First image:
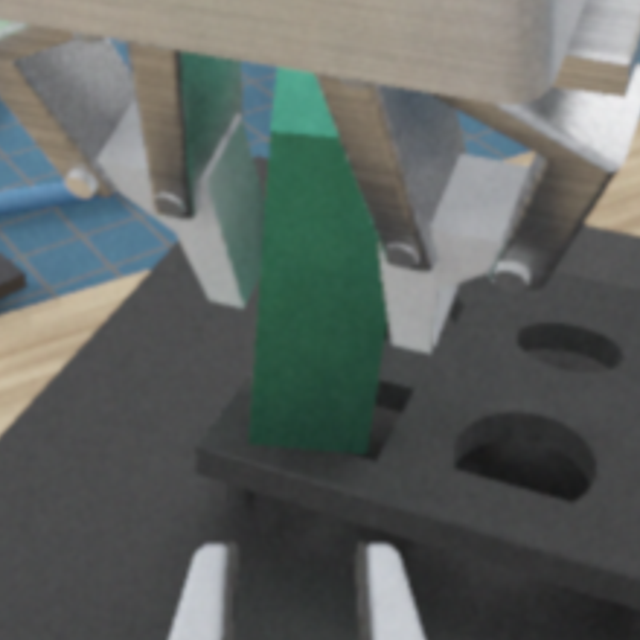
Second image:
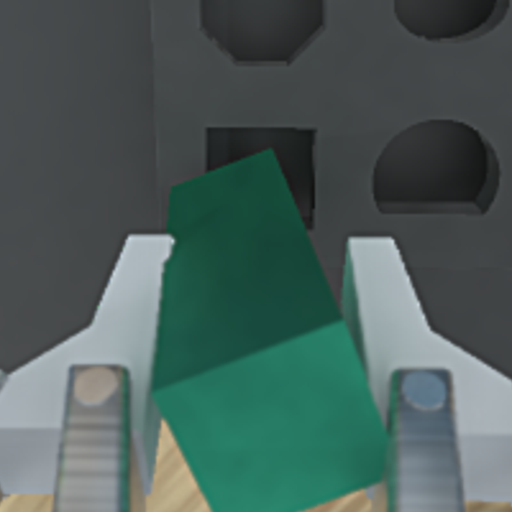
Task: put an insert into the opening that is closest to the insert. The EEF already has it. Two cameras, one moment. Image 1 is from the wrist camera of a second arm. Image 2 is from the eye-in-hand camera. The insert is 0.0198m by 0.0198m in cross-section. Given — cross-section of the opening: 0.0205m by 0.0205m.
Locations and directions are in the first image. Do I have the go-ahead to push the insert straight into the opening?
Not yet. Tilt the insert's tail end 4.8 deg left, pivoting on its tip. Turn it 20.9 deg clockwise, as seen from its tail end. Shift the insert 5.6 mm right and 3.8 mm farther from the camera. Then push it straight in.
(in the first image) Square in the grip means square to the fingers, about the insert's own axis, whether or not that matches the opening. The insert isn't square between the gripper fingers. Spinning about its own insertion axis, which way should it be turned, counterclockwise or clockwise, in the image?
clockwise
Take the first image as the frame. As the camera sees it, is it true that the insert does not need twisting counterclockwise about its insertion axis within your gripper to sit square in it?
Yes
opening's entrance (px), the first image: x=341, y=409
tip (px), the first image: x=309, y=408
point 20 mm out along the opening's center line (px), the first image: x=343, y=318
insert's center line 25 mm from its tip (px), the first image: x=322, y=294
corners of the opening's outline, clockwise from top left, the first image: x=310, y=361, x=415, y=388, x=376, y=461, x=265, y=429
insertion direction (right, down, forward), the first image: [0.01, 0.81, 0.59]
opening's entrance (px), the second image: x=260, y=180
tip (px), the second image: x=240, y=214
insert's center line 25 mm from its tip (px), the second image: x=251, y=275
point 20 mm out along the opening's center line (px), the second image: x=262, y=220
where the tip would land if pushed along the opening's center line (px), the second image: x=240, y=207
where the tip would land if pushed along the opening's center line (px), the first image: x=309, y=423
